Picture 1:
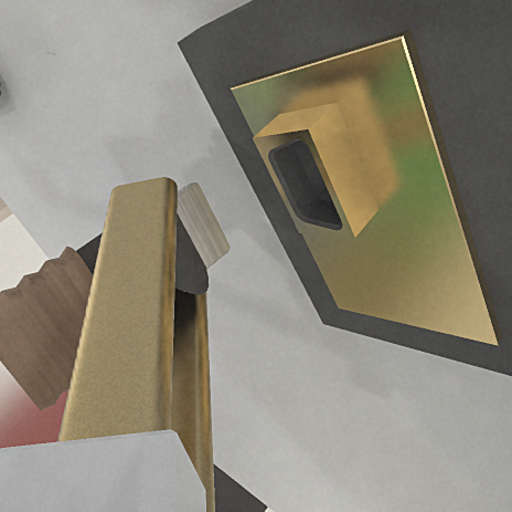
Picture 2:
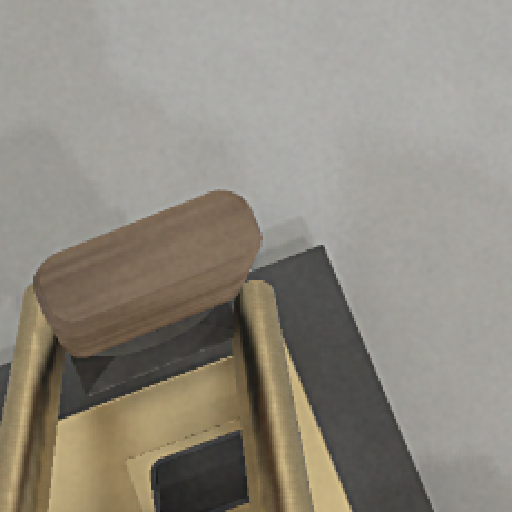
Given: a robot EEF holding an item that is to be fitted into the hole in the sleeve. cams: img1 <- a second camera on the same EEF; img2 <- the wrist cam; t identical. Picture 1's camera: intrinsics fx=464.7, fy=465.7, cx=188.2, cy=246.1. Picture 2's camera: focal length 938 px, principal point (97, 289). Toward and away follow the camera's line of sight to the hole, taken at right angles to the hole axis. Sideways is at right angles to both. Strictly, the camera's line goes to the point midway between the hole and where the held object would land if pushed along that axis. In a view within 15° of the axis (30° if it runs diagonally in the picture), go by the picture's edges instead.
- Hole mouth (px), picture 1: (303, 187)
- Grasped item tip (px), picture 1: (204, 215)
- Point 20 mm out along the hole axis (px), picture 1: (253, 237)
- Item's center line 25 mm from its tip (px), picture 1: (138, 265)
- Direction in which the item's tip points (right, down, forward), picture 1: [0.73, -0.56, 0.38]
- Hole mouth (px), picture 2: (210, 477)
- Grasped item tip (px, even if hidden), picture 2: (147, 336)
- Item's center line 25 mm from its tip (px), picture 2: (147, 313)
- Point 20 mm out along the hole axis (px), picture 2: (211, 484)
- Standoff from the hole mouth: 11.1 mm
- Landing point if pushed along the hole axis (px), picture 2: (150, 341)
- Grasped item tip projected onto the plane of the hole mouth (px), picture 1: (228, 193)

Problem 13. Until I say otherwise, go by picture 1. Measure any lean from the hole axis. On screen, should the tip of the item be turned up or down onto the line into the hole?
up

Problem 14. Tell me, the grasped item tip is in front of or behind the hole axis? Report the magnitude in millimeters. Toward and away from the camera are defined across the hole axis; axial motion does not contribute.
27.2 mm behind

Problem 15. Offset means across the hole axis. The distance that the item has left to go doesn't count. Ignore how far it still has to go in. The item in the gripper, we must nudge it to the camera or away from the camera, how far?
To the camera, 27.2 mm.

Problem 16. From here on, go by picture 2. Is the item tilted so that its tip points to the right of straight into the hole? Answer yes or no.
no

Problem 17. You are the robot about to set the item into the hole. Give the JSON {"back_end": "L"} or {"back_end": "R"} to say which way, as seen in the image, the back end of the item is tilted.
{"back_end": "R"}

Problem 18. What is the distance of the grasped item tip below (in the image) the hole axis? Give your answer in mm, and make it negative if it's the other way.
-27.7

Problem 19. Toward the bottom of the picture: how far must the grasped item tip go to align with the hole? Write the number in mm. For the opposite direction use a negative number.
27.7
